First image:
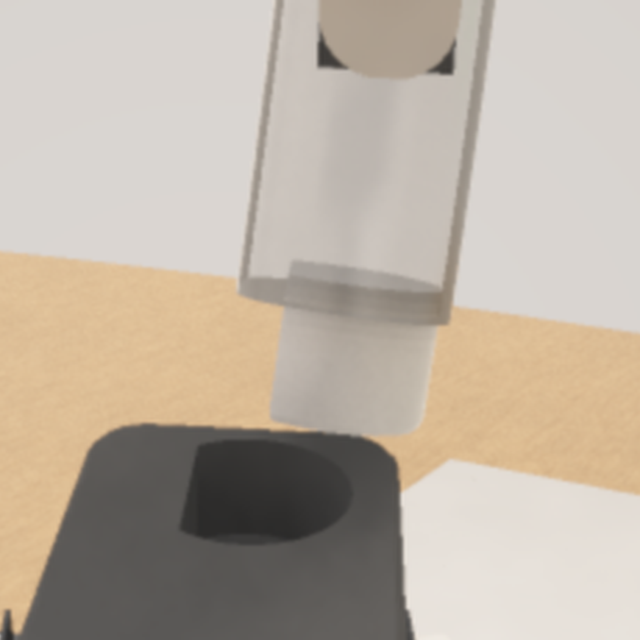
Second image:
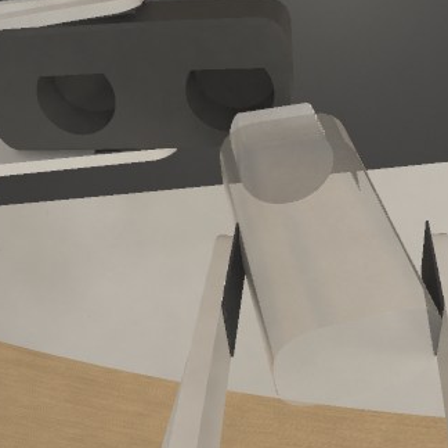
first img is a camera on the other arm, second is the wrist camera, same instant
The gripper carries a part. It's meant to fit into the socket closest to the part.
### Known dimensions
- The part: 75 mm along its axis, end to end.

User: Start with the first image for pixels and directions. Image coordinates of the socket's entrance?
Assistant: (248, 488)
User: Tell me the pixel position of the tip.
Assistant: (326, 412)
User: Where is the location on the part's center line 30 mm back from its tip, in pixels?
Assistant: (361, 163)
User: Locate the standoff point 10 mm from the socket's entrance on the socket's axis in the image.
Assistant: (250, 410)
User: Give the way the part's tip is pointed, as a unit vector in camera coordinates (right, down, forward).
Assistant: [-0.12, 0.96, 0.25]
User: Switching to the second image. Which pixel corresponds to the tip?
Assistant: (273, 128)
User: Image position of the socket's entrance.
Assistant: (229, 92)
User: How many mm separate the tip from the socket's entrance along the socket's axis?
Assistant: 4 mm
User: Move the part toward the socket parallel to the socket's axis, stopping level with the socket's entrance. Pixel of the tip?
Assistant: (274, 119)
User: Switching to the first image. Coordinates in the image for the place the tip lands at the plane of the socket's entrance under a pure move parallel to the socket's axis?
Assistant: (324, 444)
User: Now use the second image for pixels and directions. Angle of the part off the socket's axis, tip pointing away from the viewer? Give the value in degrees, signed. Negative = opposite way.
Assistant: -1
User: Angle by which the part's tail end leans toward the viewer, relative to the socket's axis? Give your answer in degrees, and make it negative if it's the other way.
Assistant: -1
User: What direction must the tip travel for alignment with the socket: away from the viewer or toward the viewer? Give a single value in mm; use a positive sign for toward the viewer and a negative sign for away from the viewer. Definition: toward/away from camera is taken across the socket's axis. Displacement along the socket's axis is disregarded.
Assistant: 5
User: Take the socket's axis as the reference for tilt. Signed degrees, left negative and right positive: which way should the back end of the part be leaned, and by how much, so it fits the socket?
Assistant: -17°
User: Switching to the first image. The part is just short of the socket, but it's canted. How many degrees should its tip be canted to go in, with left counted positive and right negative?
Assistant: -6°
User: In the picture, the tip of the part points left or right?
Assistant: left
